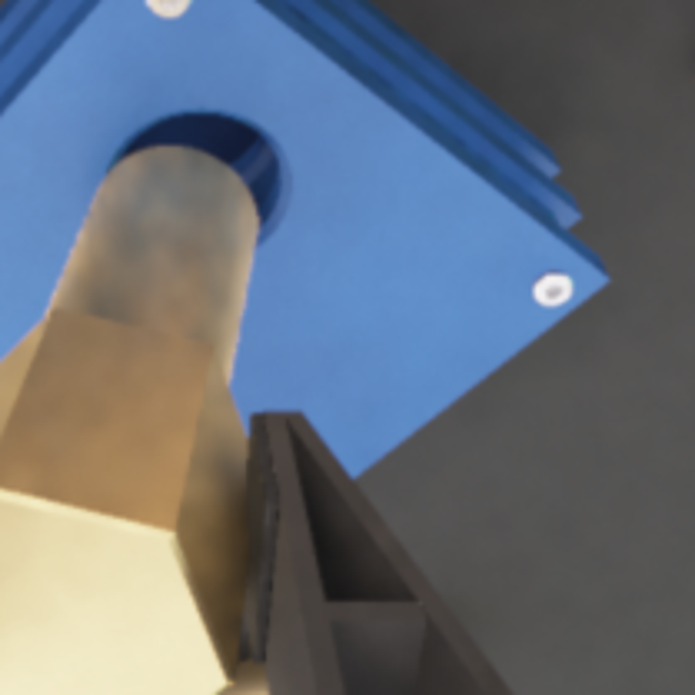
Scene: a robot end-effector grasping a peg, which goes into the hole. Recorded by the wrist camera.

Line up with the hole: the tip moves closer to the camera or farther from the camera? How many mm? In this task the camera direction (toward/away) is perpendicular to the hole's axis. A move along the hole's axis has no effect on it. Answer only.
Closer, 1.0 mm

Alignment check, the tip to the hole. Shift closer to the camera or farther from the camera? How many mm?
Closer, 1.0 mm

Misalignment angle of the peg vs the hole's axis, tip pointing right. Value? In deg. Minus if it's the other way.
+9

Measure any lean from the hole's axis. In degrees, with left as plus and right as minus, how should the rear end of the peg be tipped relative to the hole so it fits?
-9°

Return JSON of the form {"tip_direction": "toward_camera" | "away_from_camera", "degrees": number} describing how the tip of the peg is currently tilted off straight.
{"tip_direction": "away_from_camera", "degrees": 10}

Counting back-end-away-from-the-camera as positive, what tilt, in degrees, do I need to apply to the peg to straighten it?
10 degrees

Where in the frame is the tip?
(173, 224)

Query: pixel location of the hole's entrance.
(197, 191)

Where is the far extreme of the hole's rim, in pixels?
(203, 259)

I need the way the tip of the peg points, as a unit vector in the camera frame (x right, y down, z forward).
[0.18, -0.52, 0.84]

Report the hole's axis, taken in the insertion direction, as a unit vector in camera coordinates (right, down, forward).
[0.00, -0.65, 0.76]

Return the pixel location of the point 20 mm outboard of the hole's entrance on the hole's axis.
(207, 286)

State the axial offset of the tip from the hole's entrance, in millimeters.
5.3 mm

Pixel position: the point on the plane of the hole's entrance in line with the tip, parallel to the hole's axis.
(171, 200)

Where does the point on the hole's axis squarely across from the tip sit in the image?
(200, 214)

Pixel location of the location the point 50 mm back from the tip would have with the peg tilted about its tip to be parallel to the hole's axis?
(197, 511)
